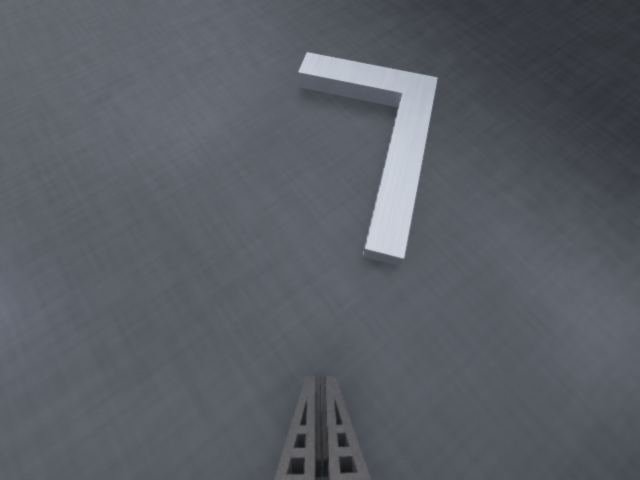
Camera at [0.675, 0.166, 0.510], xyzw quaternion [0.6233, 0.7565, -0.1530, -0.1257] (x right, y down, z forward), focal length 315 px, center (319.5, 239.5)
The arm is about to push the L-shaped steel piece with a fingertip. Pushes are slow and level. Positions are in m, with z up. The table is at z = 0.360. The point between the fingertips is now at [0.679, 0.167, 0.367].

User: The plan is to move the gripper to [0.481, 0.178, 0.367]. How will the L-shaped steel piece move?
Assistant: It slides along with almost no turn.
